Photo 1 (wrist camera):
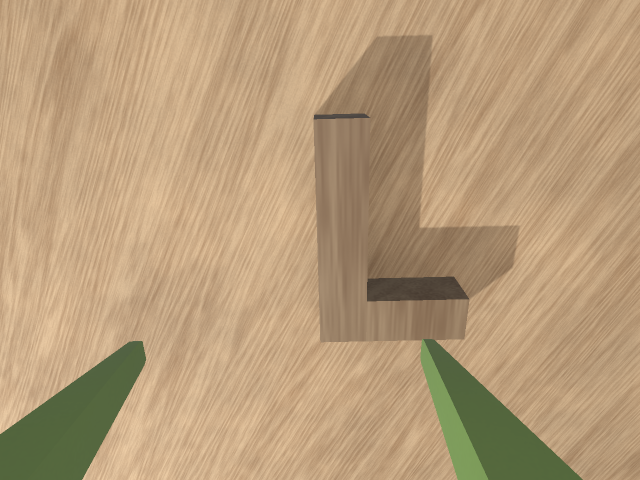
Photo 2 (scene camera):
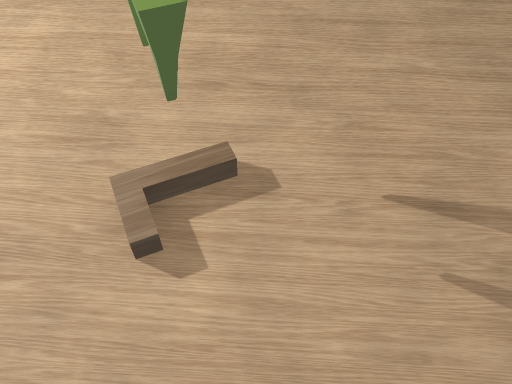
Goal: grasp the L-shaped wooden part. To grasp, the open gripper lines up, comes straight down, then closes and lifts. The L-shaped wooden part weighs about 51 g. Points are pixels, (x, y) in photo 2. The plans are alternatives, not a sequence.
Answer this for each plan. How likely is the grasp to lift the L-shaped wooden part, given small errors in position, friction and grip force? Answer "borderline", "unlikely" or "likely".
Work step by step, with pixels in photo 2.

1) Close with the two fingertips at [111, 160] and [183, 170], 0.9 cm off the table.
Way in: a finger hits the L-shaped wooden part at [182, 156].
Answer: unlikely

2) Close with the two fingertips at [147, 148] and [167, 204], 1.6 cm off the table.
Way in: clear.
The fingers overlap it by 0.8 cm from their tips.
Width at the pads: 2.2 cm
Once gripped, the pads press on it head-on.
Weight: about 51 g
Center of mass: [164, 190], 1.2 cm horizontally from the middle of where it's gripped
The pads can hold that.
Answer: likely

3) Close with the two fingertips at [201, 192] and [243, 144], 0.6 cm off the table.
Way in: clear.
The fingers overlap it by 1.8 cm from their tips.
They meet a corner or a slope.
That's too steep for friction to hold.
Answer: unlikely
